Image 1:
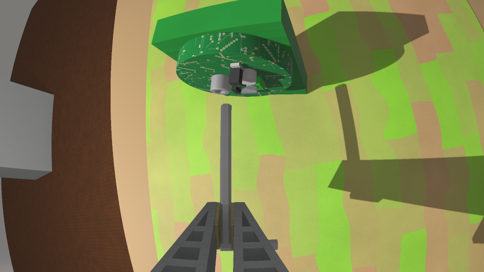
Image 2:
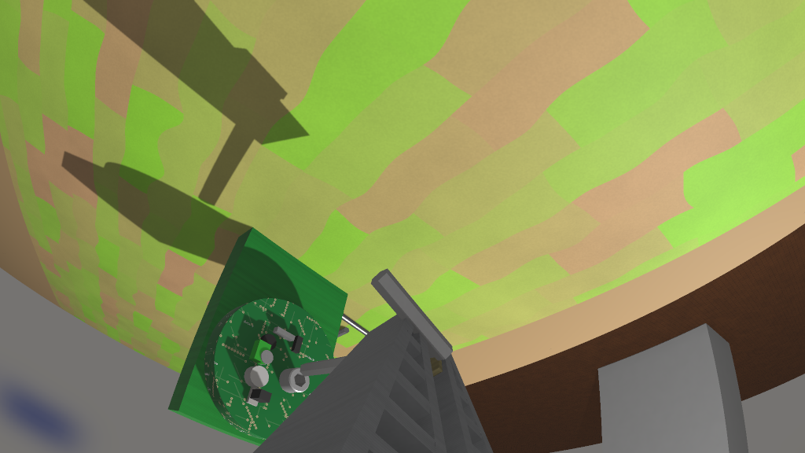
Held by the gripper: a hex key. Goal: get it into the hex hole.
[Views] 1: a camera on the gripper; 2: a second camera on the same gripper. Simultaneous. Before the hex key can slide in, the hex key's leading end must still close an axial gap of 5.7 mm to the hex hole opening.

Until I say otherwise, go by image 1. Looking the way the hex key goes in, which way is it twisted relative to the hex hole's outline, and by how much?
Clockwise, 21.5°
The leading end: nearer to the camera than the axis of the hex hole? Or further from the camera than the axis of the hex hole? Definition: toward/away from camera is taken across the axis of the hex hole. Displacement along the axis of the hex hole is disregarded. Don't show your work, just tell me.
further
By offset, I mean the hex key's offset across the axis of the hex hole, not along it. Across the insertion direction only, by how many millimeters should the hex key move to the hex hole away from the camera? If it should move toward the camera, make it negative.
-1.1 mm
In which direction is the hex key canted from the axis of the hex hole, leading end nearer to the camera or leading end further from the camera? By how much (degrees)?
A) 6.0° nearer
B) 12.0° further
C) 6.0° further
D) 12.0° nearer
C
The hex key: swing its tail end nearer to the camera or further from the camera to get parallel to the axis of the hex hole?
further
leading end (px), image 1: (226, 104)
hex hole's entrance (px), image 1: (219, 91)
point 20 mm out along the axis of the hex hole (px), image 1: (215, 134)
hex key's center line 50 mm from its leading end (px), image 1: (225, 215)
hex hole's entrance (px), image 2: (299, 379)
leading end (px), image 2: (305, 369)
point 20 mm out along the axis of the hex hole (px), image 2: (335, 376)
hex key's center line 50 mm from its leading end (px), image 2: (400, 354)
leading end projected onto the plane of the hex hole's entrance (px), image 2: (296, 370)
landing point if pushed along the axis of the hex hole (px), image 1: (227, 93)
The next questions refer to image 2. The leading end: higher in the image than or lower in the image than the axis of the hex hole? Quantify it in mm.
higher, 3.5 mm
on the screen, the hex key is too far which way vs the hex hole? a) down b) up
b
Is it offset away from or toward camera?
Toward
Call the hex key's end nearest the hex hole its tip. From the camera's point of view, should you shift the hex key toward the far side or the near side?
The far side
